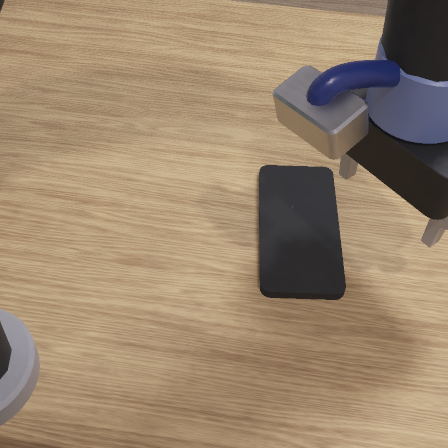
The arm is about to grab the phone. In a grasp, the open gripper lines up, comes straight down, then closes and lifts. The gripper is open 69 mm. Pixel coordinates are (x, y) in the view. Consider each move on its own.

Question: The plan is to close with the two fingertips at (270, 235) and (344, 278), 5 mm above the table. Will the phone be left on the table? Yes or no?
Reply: Yes

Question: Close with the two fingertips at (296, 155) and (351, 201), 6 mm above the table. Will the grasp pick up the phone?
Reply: No.
